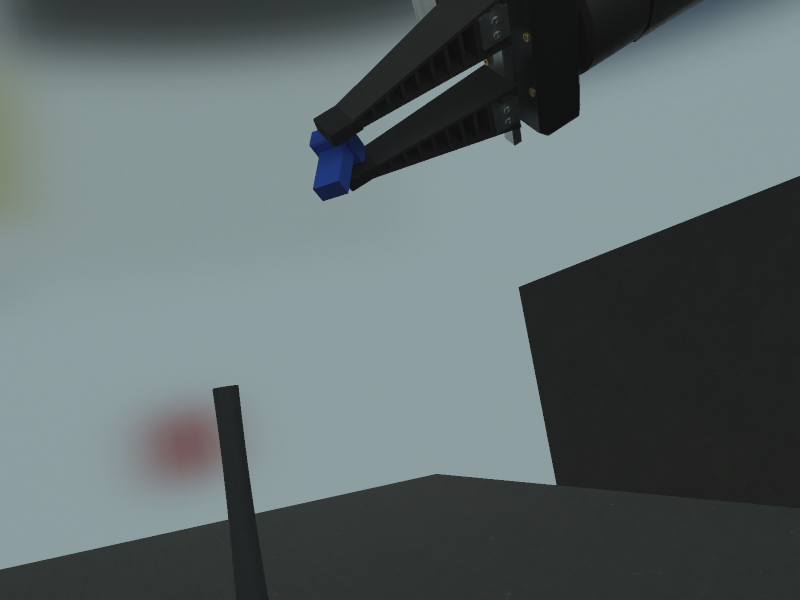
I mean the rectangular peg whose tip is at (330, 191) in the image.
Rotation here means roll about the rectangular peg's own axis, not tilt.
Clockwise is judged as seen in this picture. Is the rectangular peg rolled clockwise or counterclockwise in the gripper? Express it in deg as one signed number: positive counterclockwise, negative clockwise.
+13.4
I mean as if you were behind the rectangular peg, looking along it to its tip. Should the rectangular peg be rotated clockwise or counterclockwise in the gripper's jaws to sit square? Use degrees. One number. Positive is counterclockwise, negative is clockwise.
+13.4
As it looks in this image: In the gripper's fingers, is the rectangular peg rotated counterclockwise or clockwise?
counterclockwise
